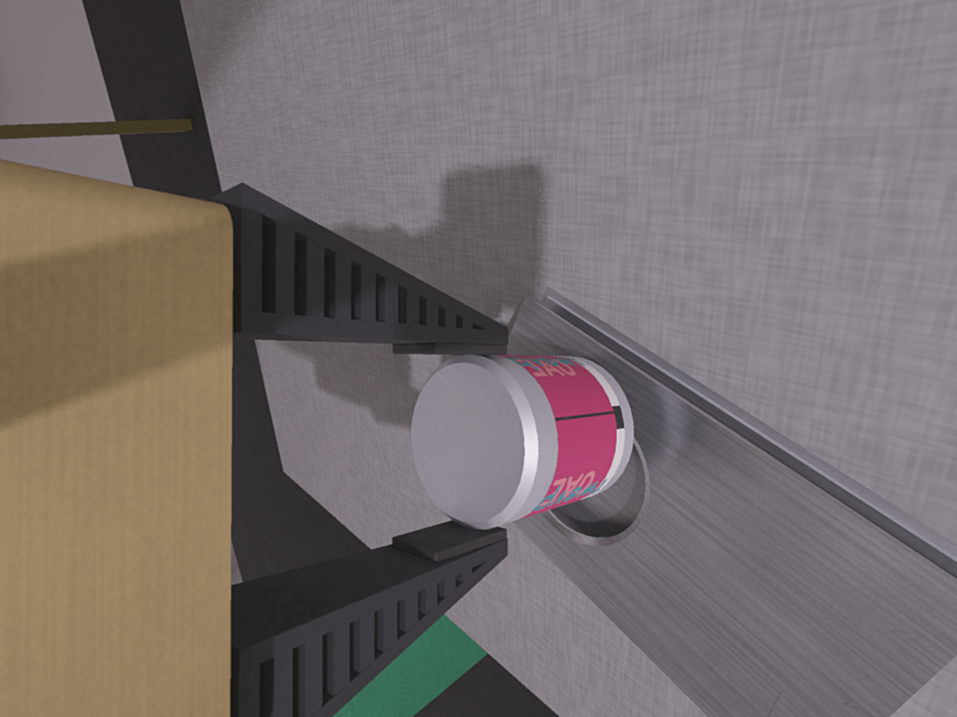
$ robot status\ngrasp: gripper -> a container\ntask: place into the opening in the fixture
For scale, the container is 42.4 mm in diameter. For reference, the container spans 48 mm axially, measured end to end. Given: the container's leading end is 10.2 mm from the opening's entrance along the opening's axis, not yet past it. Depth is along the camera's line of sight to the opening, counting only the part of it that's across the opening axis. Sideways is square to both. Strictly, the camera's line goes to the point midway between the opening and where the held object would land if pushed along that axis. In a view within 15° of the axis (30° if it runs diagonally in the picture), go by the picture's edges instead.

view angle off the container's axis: 33.9°
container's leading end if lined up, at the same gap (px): (563, 480)
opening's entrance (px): (581, 473)
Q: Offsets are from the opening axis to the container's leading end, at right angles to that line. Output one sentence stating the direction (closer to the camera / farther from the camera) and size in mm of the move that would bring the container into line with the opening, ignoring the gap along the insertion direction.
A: Move it 11.1 mm farther from the camera.
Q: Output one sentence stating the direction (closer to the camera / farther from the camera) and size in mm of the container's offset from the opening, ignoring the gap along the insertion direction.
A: The container is 11.1 mm closer to the camera.
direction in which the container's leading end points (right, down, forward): [0.68, 0.01, 0.73]
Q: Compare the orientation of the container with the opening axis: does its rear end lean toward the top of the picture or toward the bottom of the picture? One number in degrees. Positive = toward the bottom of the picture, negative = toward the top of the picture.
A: -5.1
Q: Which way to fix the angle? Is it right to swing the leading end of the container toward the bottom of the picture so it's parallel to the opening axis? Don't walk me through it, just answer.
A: no
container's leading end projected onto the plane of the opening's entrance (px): (590, 420)
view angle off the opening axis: 36.1°
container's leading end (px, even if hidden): (572, 426)
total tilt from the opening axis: 5.4°
